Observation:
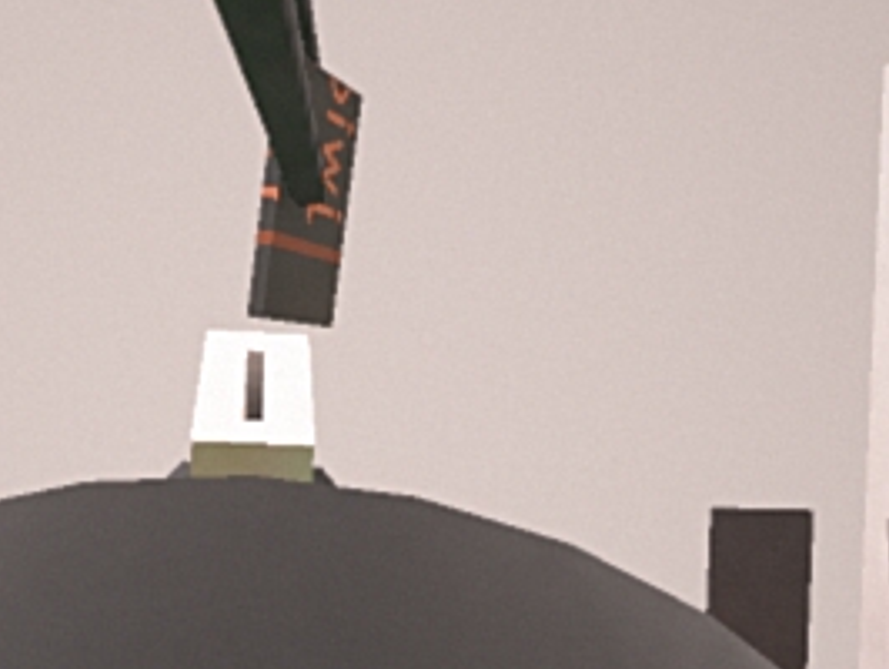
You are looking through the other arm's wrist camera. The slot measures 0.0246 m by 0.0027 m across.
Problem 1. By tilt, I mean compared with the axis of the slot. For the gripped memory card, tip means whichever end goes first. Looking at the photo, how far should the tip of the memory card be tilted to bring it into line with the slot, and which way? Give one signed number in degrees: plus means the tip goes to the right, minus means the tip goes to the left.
4.2°

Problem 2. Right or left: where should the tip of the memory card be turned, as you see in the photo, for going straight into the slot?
right

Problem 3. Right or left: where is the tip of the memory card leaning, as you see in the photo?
left

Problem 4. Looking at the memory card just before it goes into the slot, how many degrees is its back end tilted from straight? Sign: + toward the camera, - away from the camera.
-20.1°

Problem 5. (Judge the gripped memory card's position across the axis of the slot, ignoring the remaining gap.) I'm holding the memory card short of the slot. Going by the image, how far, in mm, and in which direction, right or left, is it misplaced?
4.5 mm, right
